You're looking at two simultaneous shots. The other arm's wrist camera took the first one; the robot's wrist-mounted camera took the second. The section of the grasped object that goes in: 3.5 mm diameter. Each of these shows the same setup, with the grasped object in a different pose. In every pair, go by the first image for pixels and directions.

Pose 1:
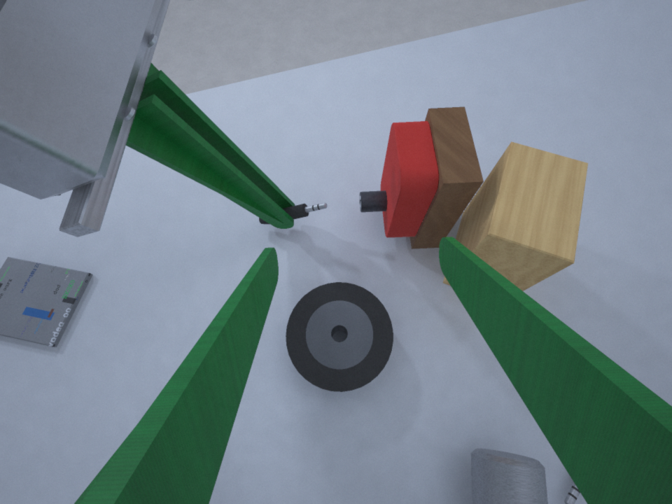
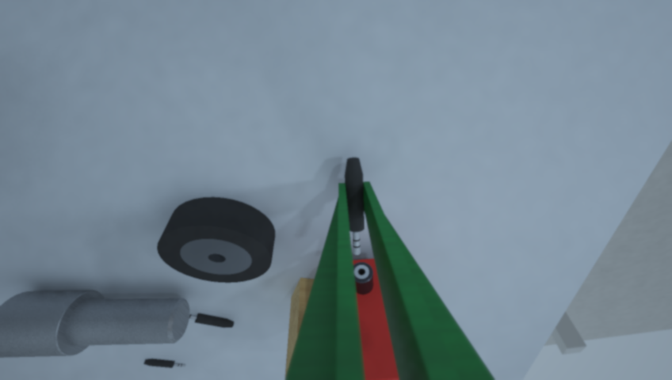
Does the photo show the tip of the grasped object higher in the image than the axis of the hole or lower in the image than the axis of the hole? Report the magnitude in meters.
Lower, 0.001 m
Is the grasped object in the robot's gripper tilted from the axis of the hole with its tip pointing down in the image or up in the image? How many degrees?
Up, 9.3°
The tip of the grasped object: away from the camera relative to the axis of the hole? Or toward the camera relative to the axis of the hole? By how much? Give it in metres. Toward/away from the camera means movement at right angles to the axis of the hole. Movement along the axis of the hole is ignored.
Toward, 0.001 m

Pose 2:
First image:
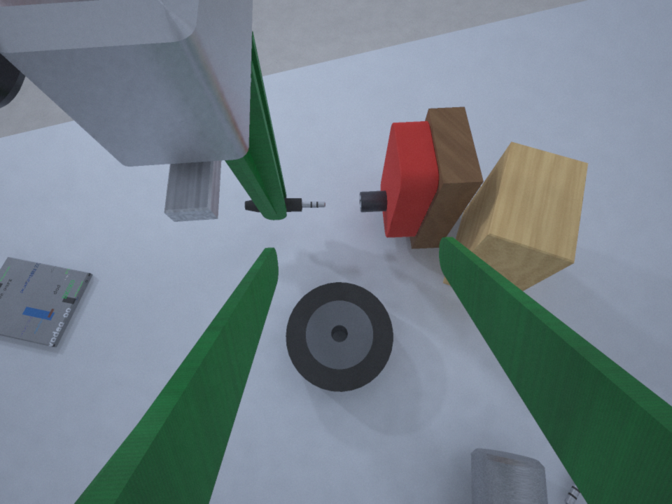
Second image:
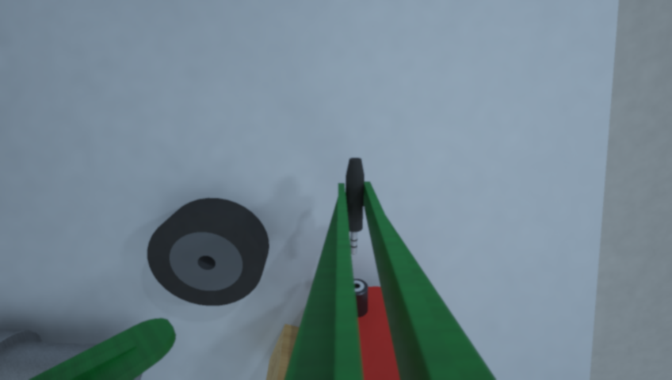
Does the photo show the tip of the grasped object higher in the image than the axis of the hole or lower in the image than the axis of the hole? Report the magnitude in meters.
0.000 m
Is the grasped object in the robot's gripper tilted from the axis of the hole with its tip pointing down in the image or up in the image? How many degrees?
Down, 1.9°
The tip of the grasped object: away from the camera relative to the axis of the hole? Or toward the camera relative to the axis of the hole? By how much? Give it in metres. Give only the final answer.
Toward, 0.001 m

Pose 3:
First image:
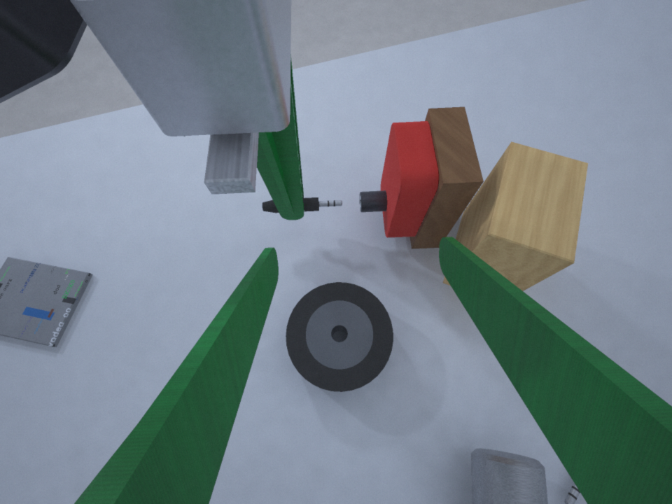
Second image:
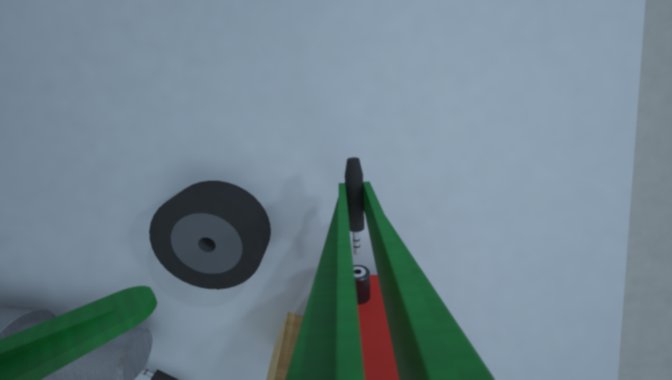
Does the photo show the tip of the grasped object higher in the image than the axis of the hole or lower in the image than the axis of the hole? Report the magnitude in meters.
0.000 m
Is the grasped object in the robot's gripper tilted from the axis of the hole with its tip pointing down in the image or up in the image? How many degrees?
0.0°
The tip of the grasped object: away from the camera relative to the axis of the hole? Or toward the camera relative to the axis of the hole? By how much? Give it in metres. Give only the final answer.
0.000 m
